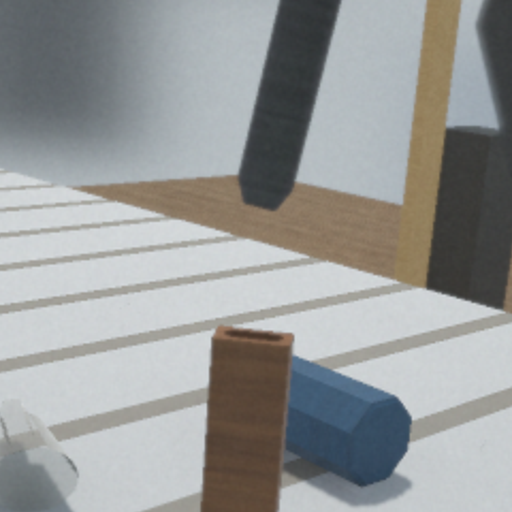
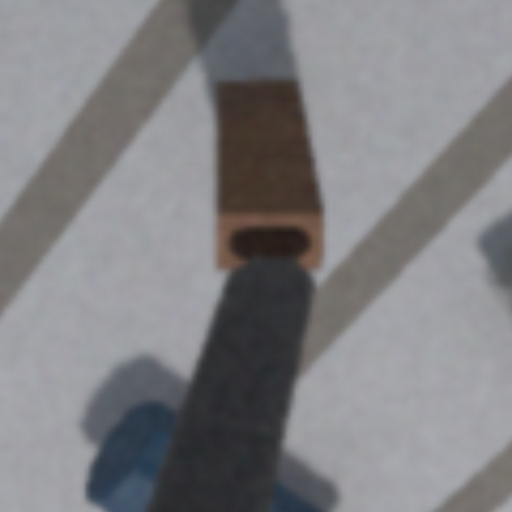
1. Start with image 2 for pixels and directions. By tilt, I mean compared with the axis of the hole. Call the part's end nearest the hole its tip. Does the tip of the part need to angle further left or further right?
Further left
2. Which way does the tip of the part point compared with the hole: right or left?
Right
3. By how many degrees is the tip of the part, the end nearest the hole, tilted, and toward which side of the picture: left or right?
9.5° to the right
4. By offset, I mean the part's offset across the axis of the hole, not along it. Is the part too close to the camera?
Yes.
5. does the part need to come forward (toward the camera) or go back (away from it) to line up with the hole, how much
back, 9.5 mm
